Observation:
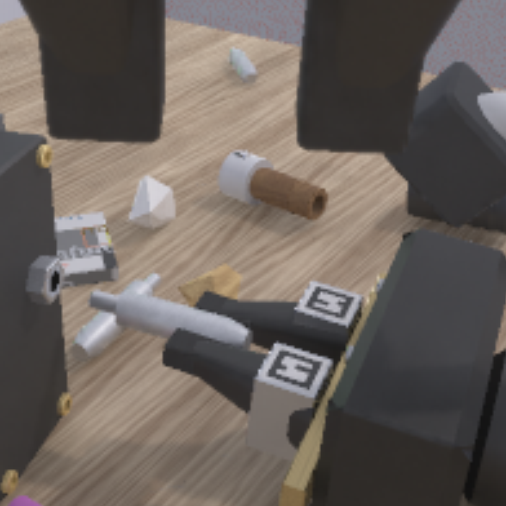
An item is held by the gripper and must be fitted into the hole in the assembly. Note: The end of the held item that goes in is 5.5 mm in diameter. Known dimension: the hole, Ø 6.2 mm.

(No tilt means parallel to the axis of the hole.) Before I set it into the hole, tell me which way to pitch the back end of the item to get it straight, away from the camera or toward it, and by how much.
Away from the camera by 3°
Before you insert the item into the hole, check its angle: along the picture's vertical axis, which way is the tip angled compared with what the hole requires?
Up
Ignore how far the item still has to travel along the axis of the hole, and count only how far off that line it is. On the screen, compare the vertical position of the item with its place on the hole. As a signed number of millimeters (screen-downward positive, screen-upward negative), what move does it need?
-3.1 mm
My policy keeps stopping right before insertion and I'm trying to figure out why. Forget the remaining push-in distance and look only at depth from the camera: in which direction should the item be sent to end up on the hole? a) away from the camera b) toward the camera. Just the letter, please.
b
